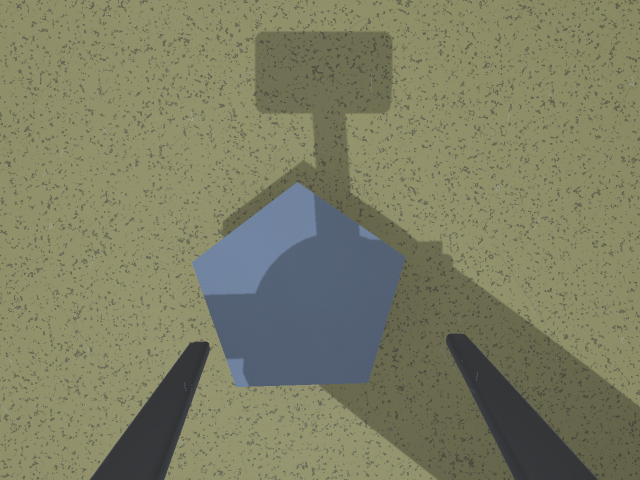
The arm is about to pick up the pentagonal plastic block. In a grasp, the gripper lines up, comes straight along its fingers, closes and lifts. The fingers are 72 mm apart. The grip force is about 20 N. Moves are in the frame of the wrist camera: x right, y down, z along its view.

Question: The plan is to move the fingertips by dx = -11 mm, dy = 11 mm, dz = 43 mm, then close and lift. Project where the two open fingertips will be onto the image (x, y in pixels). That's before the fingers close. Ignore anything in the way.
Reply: [217, 340] and [385, 334]

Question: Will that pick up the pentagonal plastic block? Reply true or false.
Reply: true

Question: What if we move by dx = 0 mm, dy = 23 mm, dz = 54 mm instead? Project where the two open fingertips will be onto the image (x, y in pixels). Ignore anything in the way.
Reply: [247, 361] and [403, 356]

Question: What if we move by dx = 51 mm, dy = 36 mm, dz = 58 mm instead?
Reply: [358, 385] and [509, 380]

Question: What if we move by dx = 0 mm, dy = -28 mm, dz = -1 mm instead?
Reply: [208, 252] and [447, 246]

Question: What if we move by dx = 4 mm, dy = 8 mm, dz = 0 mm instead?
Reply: [221, 372] and [458, 364]

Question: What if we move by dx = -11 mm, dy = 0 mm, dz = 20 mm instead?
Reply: [196, 329] and [396, 323]
